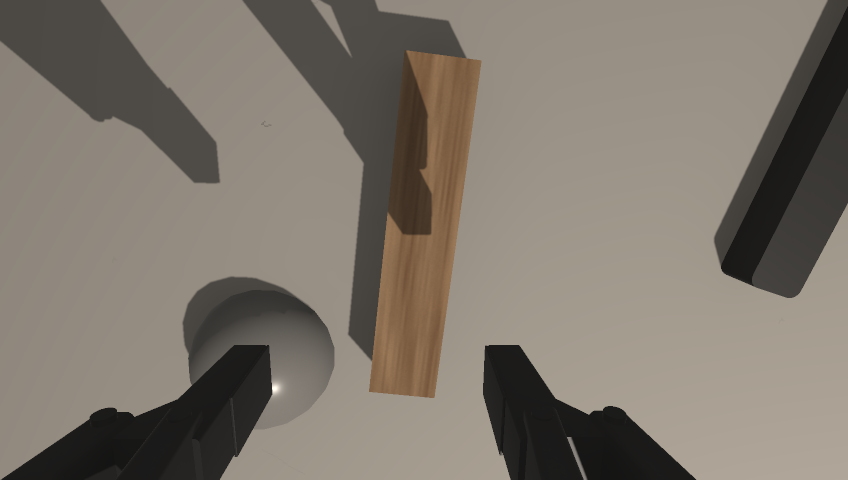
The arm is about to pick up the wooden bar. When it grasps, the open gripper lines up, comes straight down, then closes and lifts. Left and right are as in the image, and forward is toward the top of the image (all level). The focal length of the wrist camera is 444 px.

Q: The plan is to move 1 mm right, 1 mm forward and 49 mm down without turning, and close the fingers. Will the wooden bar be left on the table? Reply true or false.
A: true
